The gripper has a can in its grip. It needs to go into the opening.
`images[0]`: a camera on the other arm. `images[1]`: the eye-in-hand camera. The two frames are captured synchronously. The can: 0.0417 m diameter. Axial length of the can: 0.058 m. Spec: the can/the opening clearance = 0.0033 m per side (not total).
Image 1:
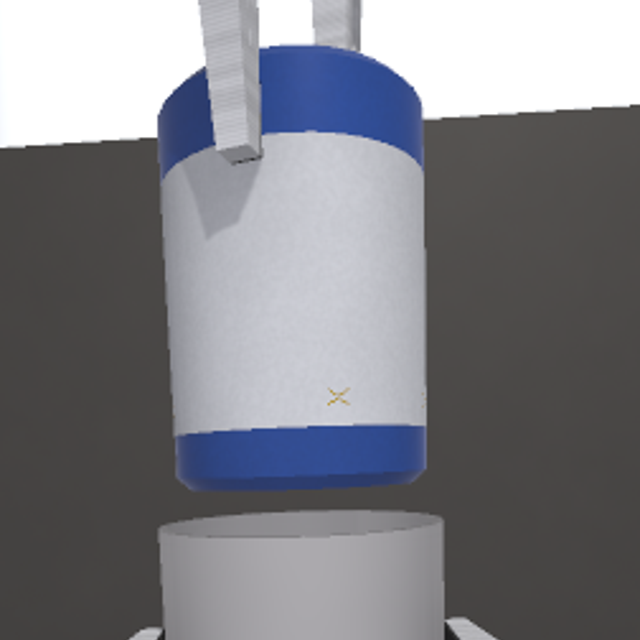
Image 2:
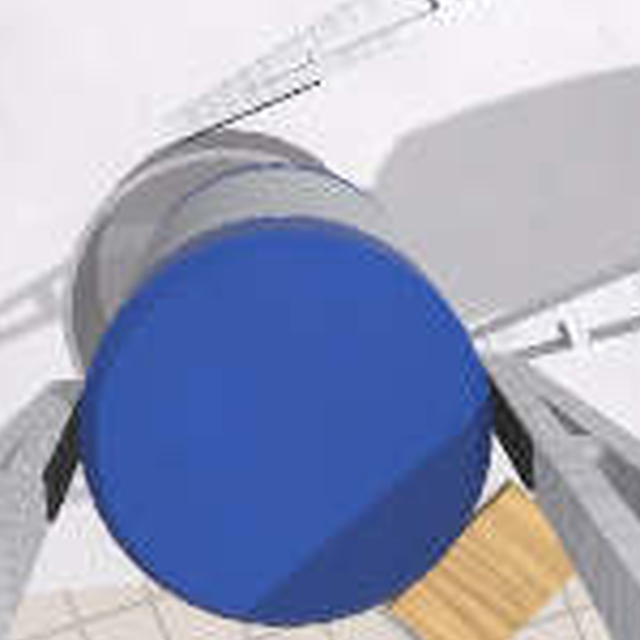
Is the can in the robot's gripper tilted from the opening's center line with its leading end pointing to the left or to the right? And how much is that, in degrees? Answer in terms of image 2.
0 degrees

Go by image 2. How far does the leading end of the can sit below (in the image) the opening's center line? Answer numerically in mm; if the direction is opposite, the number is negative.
-4

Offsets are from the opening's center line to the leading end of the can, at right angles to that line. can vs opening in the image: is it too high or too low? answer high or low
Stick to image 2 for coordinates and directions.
high

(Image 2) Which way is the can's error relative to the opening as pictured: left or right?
Right
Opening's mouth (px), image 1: (300, 521)
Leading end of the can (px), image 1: (301, 485)
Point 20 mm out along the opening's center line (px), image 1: (296, 410)
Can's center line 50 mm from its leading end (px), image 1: (291, 171)
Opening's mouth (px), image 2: (226, 312)
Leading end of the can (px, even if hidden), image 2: (276, 300)
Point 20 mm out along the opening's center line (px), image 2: (223, 349)
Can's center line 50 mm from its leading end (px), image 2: (284, 414)
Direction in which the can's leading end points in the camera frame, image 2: [0.00, -0.17, 0.99]
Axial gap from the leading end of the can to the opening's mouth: 7 mm
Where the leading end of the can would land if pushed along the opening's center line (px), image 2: (276, 289)
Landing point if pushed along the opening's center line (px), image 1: (302, 526)
